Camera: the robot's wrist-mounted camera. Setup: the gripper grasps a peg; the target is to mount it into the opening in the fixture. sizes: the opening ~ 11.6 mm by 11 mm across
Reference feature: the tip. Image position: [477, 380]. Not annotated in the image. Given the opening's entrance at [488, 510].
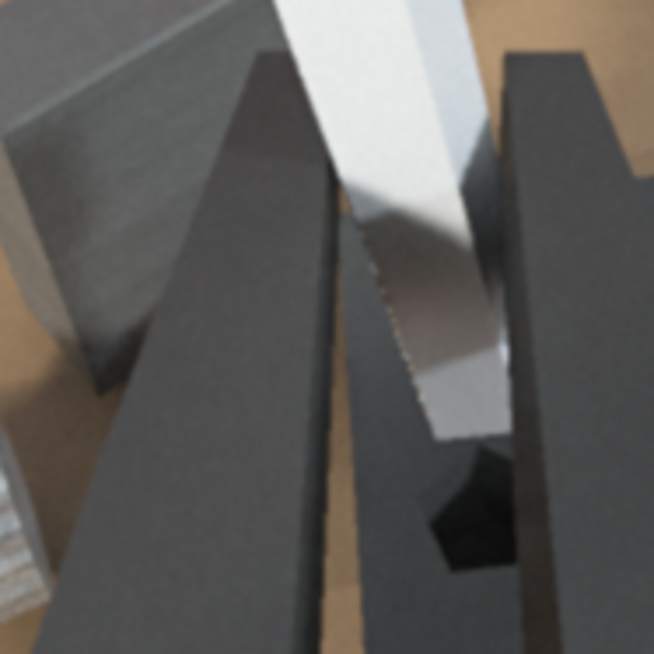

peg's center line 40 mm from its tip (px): [379, 59]
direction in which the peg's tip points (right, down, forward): [0.19, 0.71, 0.68]
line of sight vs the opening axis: 30°
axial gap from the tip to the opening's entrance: 8.0 mm
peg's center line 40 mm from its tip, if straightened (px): [441, 21]
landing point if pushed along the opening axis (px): [482, 434]
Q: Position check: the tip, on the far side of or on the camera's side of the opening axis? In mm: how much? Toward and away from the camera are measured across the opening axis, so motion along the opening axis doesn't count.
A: far side, 6.9 mm
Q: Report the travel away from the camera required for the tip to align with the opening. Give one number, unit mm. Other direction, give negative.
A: -6.9
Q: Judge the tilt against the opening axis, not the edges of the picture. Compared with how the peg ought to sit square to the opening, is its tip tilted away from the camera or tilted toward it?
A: Away from the camera
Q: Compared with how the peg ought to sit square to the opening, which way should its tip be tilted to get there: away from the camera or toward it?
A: Toward it
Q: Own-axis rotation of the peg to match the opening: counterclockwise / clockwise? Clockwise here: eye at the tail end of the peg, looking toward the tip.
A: counterclockwise
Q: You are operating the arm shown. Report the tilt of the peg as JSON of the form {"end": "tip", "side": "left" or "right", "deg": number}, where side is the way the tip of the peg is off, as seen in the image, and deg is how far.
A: {"end": "tip", "side": "right", "deg": 6}
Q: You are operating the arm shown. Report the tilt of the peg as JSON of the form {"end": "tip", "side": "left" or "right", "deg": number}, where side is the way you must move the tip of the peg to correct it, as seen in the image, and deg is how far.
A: {"end": "tip", "side": "left", "deg": 6}
